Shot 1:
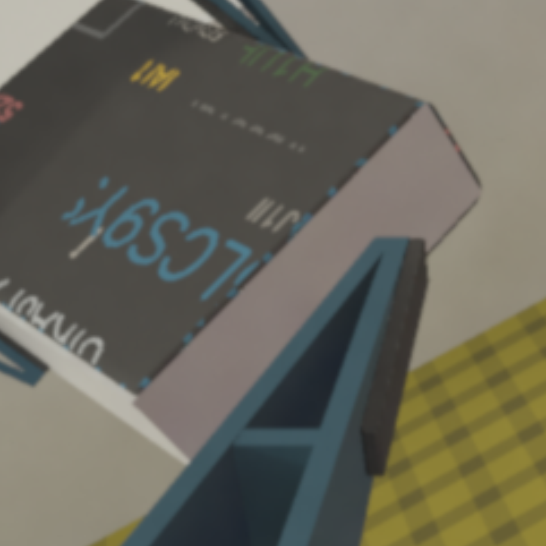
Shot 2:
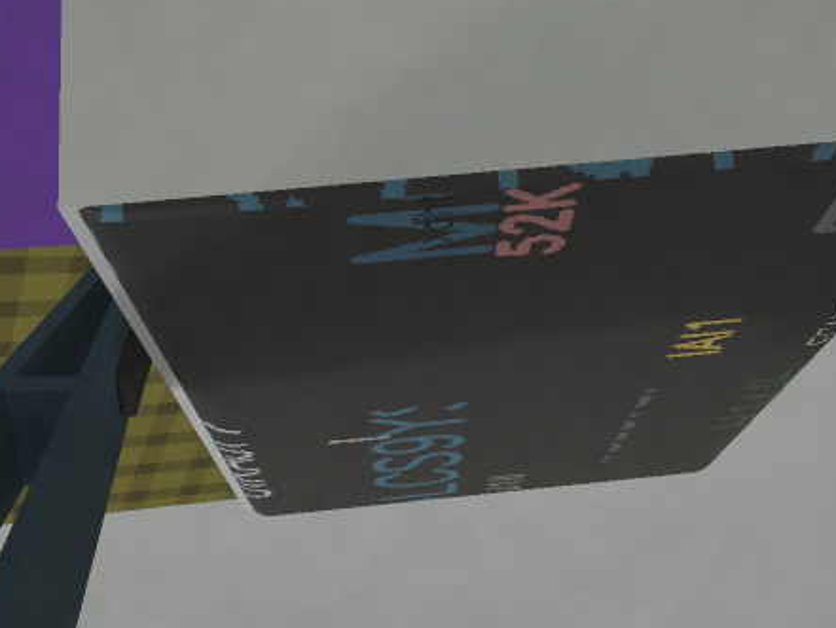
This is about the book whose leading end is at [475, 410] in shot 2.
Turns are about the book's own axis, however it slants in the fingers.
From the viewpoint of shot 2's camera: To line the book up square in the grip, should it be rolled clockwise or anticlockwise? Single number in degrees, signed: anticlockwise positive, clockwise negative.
-6
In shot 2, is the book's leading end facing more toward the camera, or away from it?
away
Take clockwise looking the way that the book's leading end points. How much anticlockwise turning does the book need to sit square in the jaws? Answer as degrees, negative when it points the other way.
-6
